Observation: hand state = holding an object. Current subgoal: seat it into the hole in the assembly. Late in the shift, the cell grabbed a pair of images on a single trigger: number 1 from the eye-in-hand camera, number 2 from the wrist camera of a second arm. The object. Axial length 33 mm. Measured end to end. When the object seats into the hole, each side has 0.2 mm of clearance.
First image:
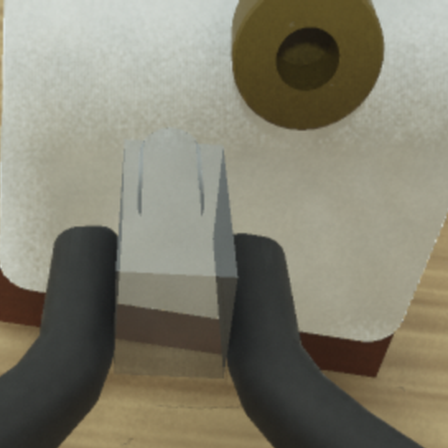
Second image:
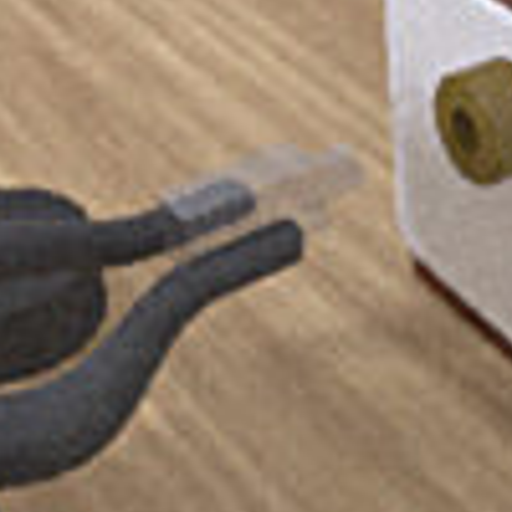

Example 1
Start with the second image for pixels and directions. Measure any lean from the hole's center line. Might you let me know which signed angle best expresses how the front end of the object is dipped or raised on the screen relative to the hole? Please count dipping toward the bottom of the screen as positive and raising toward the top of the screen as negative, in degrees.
-2.3°
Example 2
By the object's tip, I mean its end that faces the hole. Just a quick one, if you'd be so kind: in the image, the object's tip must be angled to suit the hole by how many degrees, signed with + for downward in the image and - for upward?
+2.3°
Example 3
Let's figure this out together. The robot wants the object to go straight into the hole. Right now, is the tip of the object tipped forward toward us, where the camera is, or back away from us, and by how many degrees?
Back away from us, 2.3 degrees.
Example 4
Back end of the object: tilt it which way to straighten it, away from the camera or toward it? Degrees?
Away from the camera, 2.3°
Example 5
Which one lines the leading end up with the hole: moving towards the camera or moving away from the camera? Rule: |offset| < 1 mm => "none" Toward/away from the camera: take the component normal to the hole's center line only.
Towards
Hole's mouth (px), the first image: (307, 59)
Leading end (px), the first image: (170, 155)
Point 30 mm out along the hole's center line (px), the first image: (329, 174)
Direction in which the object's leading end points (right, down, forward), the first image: [-0.02, -0.68, 0.73]
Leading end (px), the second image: (352, 164)
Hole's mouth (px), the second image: (465, 131)
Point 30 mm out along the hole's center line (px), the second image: (299, 194)
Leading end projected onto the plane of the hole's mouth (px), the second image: (415, 140)
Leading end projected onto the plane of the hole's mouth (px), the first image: (174, 111)
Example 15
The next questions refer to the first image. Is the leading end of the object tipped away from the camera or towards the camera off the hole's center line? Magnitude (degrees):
Towards, 1.2 deg
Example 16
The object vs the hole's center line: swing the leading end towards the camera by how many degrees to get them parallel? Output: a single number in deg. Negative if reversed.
-1.2
